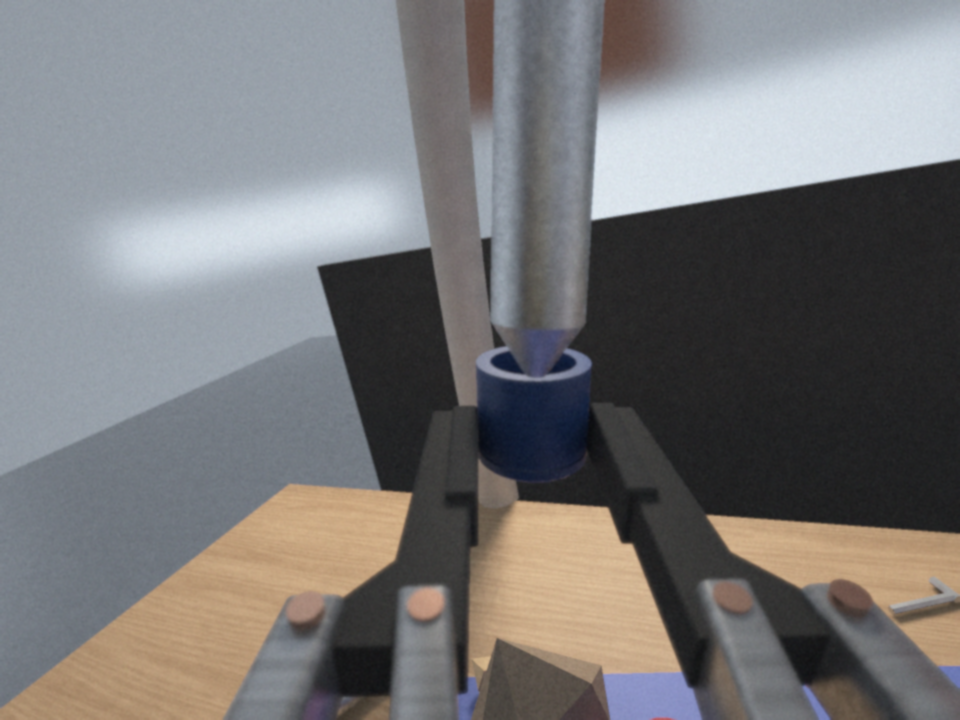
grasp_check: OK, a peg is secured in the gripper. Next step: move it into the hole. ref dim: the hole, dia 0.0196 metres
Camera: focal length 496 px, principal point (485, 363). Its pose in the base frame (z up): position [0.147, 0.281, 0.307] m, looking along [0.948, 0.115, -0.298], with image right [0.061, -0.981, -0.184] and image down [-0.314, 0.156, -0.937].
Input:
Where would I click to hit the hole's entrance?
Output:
(533, 360)

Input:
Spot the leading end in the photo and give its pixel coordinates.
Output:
(535, 375)

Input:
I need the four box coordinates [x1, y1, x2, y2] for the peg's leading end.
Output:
[525, 372, 545, 378]

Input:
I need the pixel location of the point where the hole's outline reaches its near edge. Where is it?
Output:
(532, 375)

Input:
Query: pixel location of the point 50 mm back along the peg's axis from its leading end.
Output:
(545, 86)

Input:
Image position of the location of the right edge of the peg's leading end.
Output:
(545, 375)

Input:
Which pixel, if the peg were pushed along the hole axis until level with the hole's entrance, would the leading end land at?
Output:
(535, 388)

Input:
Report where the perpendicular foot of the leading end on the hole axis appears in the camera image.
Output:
(533, 349)

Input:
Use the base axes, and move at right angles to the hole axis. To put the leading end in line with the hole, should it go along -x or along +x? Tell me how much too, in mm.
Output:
+x, 17.4 mm

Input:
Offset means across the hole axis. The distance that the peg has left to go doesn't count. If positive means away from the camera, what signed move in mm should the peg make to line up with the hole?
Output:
+17.4 mm

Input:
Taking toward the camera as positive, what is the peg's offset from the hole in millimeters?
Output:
17.4 mm

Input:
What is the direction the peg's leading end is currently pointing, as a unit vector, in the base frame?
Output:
[-0.07, 0.19, -0.98]

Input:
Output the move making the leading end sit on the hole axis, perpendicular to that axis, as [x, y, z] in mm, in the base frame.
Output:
[17.4, -0.1, 0.0]

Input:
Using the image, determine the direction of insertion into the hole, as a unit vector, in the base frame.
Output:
[0.00, 0.17, -0.99]

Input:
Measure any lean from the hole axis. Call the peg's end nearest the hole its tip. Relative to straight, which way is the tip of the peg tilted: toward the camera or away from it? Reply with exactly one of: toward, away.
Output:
toward

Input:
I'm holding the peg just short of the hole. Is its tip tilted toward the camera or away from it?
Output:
Toward the camera.

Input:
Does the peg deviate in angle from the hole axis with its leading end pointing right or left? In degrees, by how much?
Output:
left, 1 deg
